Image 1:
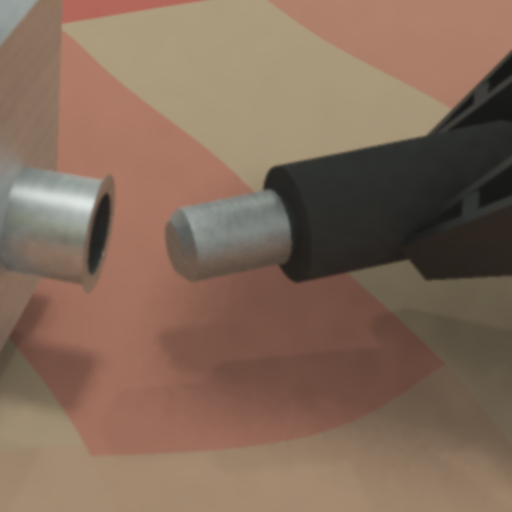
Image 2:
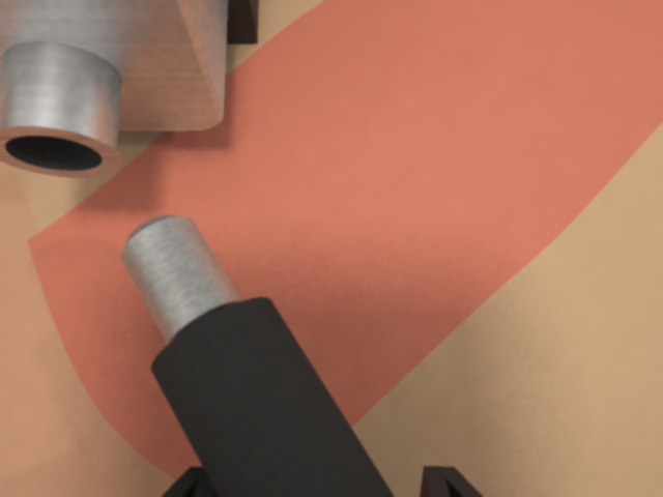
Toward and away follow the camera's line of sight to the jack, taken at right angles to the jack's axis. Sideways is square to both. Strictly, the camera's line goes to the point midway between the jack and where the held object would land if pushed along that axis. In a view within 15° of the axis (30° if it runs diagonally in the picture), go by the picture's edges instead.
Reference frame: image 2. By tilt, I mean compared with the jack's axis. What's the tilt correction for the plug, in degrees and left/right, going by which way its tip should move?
28° right
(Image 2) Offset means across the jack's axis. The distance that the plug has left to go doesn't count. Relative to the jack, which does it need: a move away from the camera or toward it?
toward
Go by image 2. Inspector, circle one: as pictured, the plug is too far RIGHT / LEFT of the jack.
Right
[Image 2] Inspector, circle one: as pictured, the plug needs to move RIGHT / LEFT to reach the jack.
Left
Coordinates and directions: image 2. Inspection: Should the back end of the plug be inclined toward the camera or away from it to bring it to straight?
The back end should be inclined 18° away from the camera.
